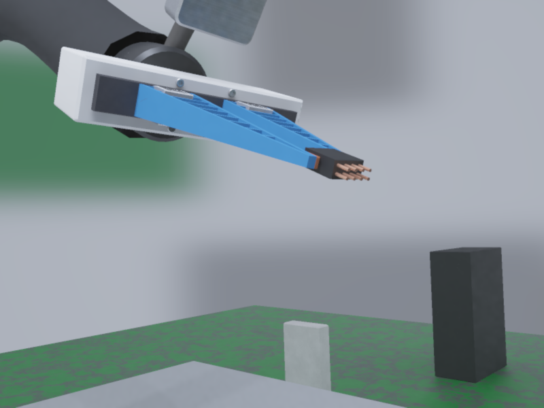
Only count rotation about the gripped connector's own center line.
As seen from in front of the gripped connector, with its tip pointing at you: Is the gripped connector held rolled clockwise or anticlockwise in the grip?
anticlockwise

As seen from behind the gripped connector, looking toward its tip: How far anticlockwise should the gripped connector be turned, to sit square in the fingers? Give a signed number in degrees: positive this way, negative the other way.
5

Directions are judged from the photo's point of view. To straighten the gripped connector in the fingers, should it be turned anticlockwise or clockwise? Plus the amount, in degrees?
clockwise, 5°

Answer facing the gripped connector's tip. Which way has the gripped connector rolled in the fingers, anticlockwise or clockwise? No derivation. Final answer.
anticlockwise
